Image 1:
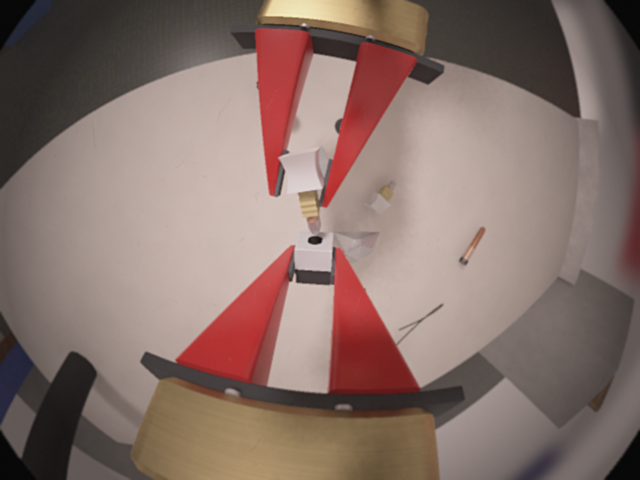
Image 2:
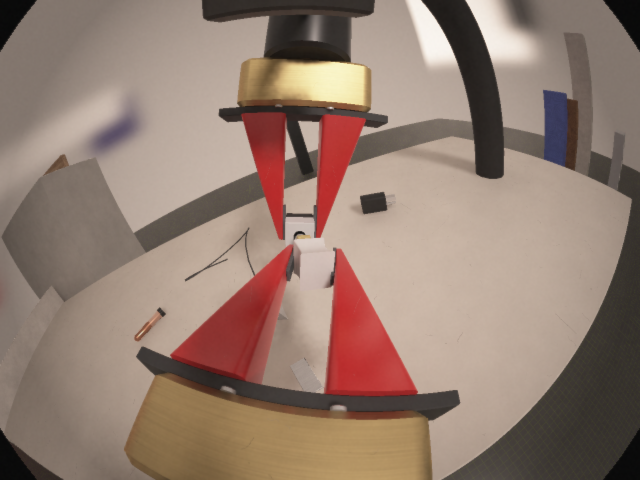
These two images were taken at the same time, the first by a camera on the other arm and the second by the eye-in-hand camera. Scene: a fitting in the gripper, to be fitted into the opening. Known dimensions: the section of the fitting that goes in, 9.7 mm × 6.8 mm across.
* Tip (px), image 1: (315, 231)
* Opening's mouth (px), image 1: (315, 240)
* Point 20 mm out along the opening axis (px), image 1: (315, 207)
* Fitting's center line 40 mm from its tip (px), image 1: (301, 159)
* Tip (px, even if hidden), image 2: (299, 238)
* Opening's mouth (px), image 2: (299, 238)
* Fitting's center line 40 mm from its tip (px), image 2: (315, 267)
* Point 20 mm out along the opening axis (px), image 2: (300, 250)
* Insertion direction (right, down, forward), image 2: [-0.10, -0.39, 0.91]
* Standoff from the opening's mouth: 6.5 mm
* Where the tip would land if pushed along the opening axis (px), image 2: (298, 235)
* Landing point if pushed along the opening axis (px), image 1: (315, 242)
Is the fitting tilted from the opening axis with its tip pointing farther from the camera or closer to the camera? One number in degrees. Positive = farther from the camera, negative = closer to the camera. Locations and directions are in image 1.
-1
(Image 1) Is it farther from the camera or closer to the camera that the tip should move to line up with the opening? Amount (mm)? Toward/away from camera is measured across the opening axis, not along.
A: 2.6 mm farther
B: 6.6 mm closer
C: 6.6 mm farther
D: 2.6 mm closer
A
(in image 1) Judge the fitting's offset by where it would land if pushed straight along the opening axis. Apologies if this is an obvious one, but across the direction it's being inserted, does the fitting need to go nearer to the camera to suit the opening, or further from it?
further
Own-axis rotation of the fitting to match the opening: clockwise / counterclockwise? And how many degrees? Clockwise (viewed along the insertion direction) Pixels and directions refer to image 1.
0°
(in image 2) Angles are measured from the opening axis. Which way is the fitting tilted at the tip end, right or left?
Left
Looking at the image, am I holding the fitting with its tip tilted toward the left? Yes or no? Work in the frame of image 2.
Yes
